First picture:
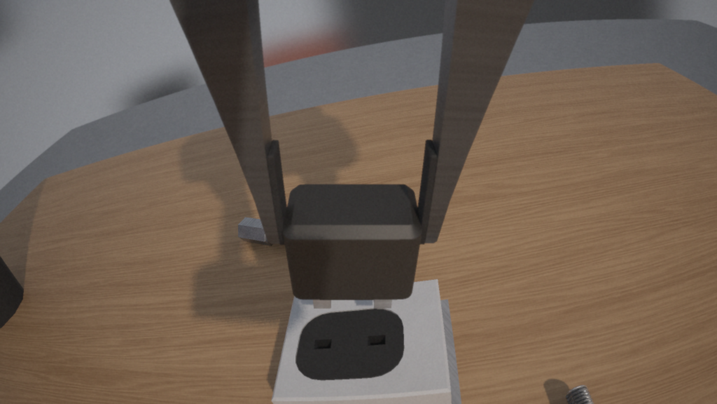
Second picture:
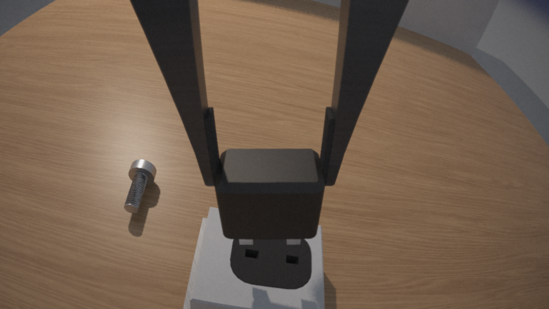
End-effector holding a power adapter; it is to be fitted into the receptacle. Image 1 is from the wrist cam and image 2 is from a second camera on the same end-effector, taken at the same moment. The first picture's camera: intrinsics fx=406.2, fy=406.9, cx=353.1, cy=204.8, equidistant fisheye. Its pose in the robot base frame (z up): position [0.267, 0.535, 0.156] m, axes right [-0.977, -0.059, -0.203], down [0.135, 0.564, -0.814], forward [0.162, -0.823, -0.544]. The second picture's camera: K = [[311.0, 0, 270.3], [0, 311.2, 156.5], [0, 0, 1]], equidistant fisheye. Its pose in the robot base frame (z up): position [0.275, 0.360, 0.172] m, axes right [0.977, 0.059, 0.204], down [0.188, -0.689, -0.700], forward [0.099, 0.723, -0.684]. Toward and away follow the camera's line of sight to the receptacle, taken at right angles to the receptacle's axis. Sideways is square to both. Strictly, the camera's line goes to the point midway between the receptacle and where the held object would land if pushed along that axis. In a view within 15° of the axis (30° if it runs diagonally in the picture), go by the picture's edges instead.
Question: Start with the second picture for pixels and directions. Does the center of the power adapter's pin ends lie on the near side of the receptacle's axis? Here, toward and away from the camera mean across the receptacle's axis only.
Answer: Yes
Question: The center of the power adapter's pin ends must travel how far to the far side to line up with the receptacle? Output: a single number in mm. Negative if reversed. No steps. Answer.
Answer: 4.0
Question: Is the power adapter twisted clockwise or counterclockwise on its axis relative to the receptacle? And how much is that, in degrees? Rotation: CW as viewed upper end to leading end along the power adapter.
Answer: Counterclockwise, 3°
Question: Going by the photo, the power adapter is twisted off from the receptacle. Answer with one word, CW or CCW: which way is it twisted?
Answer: CCW
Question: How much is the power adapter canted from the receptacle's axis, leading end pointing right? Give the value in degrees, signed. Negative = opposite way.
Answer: 13
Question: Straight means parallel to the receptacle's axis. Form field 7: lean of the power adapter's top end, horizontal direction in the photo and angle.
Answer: Left, 13°
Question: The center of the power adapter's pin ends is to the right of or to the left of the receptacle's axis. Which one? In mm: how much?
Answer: Left, 4.2 mm
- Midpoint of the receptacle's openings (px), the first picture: (349, 342)
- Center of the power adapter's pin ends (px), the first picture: (352, 305)
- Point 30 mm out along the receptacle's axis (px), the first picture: (331, 291)
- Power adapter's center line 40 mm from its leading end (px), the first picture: (352, 224)
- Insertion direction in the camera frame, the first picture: [0.20, 0.81, 0.54]
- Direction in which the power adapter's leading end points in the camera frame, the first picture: [0.00, 0.78, 0.63]
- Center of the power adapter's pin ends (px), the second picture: (269, 241)
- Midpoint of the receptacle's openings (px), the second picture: (272, 256)
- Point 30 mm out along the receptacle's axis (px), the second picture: (286, 227)
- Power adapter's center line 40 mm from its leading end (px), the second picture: (269, 180)
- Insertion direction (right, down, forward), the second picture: [-0.20, 0.70, 0.68]
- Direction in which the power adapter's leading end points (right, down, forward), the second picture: [0.00, 0.78, 0.63]
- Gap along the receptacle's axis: 19.4 mm
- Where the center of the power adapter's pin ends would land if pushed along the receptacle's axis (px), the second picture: (262, 259)
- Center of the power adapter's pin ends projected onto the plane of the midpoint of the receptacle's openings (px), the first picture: (362, 336)
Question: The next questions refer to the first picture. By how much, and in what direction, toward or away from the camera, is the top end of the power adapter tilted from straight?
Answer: 8° toward the camera
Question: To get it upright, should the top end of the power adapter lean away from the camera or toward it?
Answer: away
